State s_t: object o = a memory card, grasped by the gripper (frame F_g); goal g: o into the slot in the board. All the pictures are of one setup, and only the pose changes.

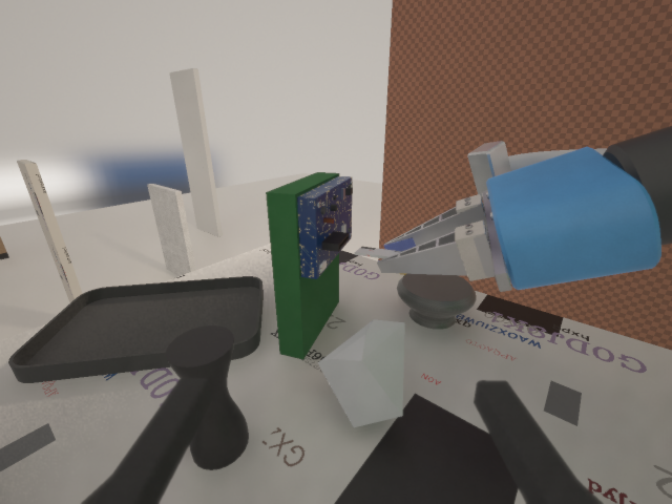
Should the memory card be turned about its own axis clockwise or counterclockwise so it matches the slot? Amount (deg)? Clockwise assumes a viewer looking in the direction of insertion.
10° counterclockwise

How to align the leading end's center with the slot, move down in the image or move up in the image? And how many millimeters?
5.2 mm up

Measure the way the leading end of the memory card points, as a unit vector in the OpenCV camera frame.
[-0.95, -0.13, 0.29]

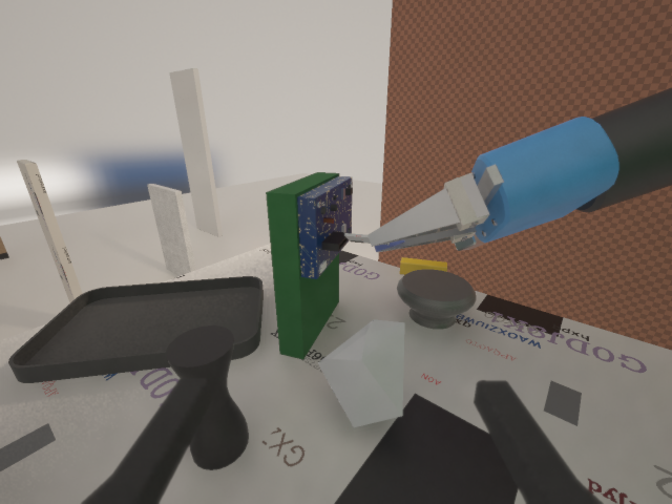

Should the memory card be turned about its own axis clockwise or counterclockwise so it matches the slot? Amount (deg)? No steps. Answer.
31° counterclockwise

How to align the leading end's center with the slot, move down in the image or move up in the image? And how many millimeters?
3.7 mm down

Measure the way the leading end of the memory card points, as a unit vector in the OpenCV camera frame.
[-0.96, -0.09, 0.26]

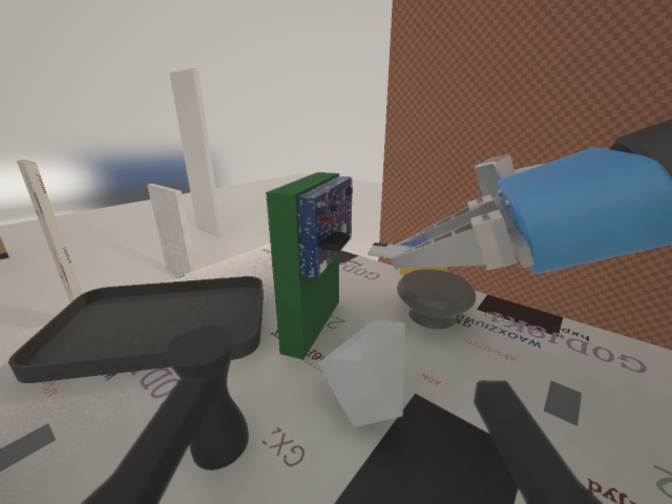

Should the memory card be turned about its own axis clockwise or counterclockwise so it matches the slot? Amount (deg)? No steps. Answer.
0°

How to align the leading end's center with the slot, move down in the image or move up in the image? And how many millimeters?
2.8 mm up

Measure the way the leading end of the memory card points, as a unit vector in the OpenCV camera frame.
[-0.95, -0.12, 0.29]

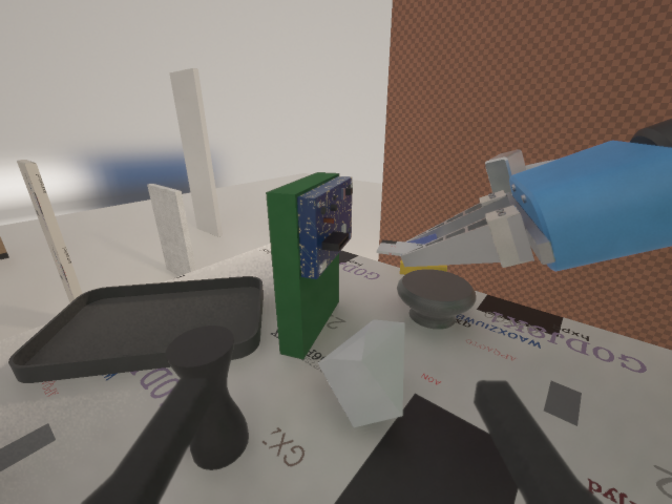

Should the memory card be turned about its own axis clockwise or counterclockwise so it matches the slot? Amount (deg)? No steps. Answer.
0°

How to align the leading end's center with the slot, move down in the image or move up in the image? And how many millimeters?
0.0 mm

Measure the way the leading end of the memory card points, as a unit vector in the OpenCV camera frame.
[-0.95, -0.12, 0.29]

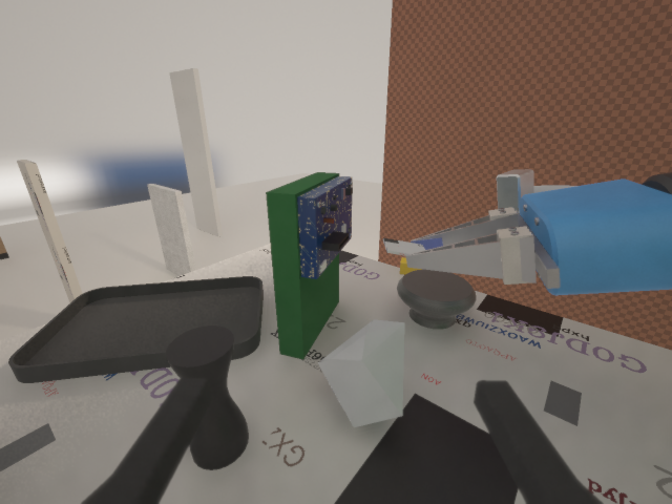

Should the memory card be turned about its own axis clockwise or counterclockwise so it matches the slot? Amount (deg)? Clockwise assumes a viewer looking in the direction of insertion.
0°

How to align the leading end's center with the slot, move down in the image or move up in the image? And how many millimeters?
1.4 mm down

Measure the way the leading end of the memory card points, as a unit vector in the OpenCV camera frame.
[-0.98, -0.17, -0.07]

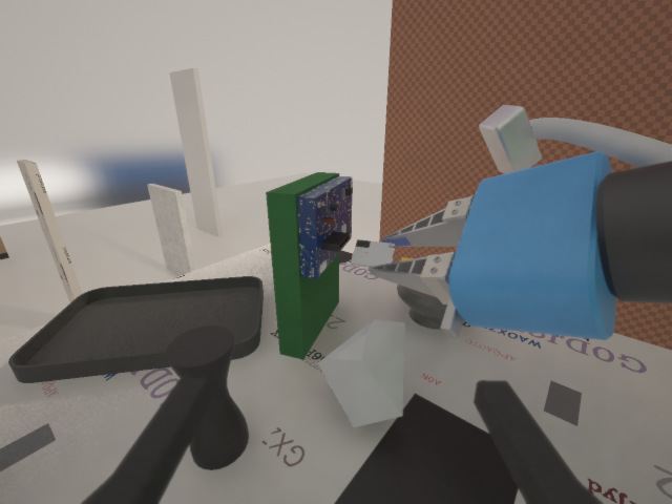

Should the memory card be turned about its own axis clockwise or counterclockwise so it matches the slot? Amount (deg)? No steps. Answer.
33° clockwise

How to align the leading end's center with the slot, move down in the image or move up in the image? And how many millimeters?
6.9 mm up

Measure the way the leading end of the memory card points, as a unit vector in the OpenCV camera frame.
[-0.95, -0.12, 0.29]
